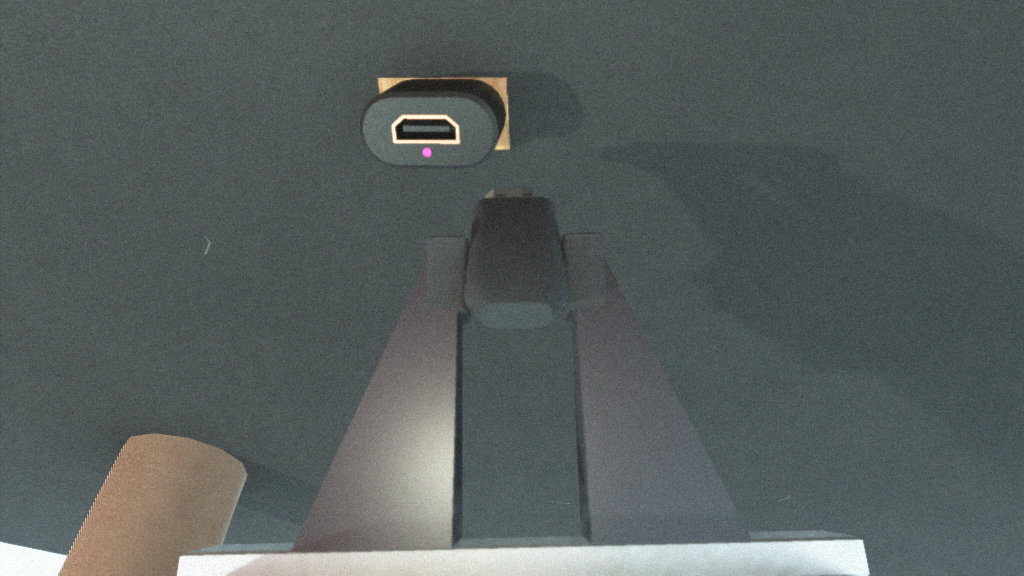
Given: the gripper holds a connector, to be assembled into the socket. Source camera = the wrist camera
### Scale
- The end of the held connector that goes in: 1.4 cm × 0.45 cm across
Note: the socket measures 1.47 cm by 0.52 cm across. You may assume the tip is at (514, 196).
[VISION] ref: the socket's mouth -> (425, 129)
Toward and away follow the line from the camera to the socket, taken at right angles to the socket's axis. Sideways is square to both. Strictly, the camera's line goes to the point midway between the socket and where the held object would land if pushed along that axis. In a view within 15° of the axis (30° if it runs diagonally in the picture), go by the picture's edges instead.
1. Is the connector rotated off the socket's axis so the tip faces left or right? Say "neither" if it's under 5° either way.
left
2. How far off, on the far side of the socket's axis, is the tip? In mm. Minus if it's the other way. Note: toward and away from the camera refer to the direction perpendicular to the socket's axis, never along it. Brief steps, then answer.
Tip at (514, 196), socket at (425, 129)
Gap along the axis ≈ 2.9 mm
Pushed straight in, it lands at (514, 192)
Its miss has a component of 11.8 px to the far side
Scale that way ≈ 3.97 px/mm
Offset = 11.8 / 3.97 = 3.0 mm
=> +3.0
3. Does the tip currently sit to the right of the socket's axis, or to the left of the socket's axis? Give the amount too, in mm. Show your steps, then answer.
Tip at (514, 196), socket at (425, 129)
Gap along the axis ≈ 2.9 mm
Pushed straight in, it lands at (514, 192)
Its miss has a component of 108.3 px right
Scale that way ≈ 4.19 px/mm
Offset = 108.3 / 4.19 = 25.8 mm
=> right, 25.8 mm
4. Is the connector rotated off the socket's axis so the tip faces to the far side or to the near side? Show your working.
Tip at (514, 196)
30 mm back along its center line: (515, 260)
If it were straight, that would be at (502, 246)
The difference has a component of 7.0 px to the far side
At about 4.63 px/mm, that's 7.0 / 4.63 = 1.5 mm
Its back end leans asin(1.5 / 30) = 3° that way, so its tip points to the near side
=> near side
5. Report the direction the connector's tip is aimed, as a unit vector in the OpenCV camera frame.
[-0.02, -0.56, 0.83]
